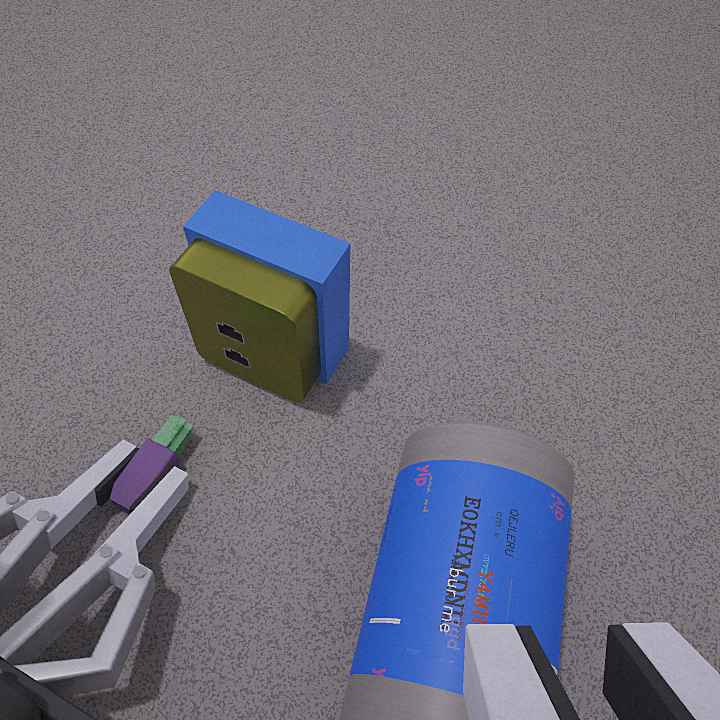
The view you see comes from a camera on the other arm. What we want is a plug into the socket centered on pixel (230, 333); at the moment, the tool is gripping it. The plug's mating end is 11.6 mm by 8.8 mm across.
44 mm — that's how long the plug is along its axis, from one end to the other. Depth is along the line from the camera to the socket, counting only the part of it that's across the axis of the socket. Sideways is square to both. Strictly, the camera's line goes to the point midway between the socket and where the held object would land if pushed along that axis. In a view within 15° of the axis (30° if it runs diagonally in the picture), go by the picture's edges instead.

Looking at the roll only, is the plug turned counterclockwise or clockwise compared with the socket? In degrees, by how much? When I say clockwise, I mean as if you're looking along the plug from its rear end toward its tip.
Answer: Clockwise, 1°

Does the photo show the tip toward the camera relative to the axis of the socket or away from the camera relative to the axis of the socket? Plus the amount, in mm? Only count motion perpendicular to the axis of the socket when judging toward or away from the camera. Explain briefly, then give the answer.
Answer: Tip at (184,422), socket at (230,333)
Gap along the axis ≈ 34.0 mm
Pushed straight in, it lands at (225,364)
Its miss has a component of 28.4 px away from the camera
Scale that way ≈ 0.88 px/mm
Offset = 28.4 / 0.88 = 32.3 mm
Answer: Away, 32.3 mm
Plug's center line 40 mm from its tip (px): (128,499)
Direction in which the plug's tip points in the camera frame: [0.45, -0.75, 0.48]
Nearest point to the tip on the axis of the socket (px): (184,395)
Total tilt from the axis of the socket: 0°
